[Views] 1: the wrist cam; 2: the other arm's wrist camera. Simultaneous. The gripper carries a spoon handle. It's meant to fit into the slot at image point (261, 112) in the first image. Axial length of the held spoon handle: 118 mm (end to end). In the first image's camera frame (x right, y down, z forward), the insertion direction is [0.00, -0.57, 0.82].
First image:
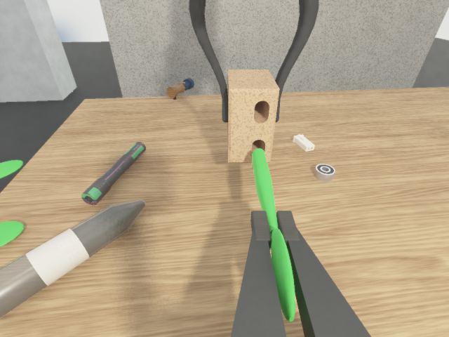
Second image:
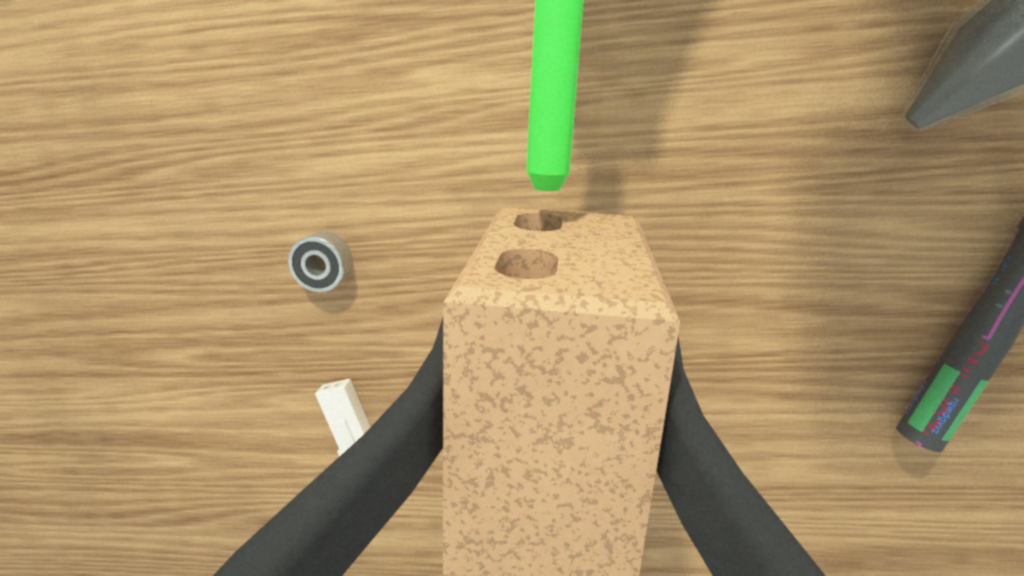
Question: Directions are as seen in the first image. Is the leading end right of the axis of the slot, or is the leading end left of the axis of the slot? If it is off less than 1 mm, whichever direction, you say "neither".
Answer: left
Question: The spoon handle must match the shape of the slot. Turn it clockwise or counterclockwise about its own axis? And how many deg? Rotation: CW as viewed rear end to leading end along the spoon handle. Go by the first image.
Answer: 1° clockwise
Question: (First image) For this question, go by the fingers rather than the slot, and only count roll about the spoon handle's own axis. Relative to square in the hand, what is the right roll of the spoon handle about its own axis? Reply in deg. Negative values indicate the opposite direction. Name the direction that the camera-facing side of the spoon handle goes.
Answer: -1
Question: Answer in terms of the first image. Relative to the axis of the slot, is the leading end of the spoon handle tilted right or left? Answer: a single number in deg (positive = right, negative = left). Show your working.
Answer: Leading end at [257, 154]
50 mm back along its center line: [266, 198]
If it were straight, that would be at [266, 198]
The difference has a component of 0.0 px left
At about 1.67 px/mm, that's 0.0 / 1.67 = 0.0 mm
Its rear end leans asin(0.0 / 50) = 0° that way
=> 0
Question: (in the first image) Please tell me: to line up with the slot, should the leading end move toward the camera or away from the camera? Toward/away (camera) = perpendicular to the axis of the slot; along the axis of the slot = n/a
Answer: toward
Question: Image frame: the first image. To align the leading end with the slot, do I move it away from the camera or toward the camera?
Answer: toward
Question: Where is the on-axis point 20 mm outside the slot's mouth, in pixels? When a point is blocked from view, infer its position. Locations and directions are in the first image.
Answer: [265, 124]
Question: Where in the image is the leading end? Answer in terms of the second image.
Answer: [547, 187]
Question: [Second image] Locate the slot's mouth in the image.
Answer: [527, 262]
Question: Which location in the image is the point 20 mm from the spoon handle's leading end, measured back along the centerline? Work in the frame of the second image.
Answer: [553, 91]
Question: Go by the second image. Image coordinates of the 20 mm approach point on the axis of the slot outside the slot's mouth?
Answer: [534, 146]
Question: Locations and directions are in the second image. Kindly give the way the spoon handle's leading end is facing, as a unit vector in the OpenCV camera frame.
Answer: [-0.04, 0.93, 0.35]
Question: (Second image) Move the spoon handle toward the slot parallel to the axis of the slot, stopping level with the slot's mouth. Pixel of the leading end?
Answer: [544, 221]
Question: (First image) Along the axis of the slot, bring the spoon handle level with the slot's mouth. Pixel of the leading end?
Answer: [256, 149]
